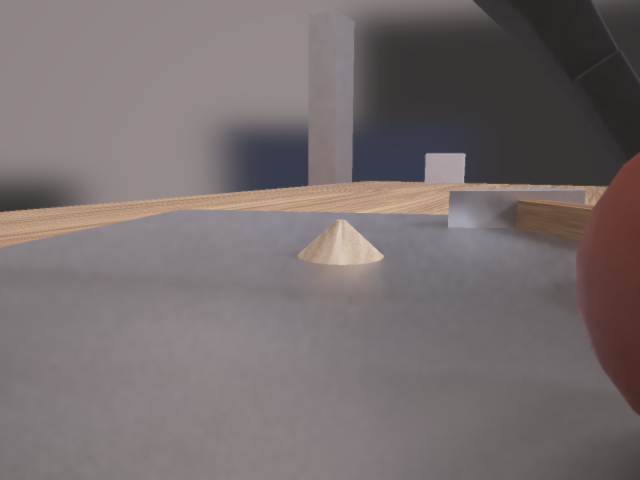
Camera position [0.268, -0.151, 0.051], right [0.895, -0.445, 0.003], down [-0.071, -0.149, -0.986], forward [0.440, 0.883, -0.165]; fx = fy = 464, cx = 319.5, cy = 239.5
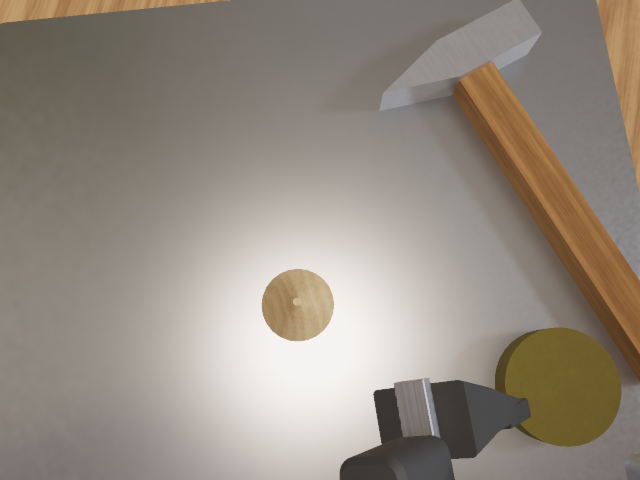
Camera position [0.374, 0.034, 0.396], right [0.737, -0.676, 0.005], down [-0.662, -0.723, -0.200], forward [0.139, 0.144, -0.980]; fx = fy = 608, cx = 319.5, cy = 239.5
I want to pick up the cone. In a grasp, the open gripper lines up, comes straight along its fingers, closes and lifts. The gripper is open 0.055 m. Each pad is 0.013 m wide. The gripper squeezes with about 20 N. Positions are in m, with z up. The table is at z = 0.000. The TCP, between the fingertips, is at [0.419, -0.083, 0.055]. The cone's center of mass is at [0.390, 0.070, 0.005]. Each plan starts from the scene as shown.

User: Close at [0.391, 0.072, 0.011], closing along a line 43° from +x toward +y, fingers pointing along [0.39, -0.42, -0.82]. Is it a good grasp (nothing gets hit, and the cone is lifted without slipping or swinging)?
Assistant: No.

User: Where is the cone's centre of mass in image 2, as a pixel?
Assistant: [297, 303]

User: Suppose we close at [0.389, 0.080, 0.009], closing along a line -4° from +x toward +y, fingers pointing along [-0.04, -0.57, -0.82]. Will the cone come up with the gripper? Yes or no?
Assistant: No
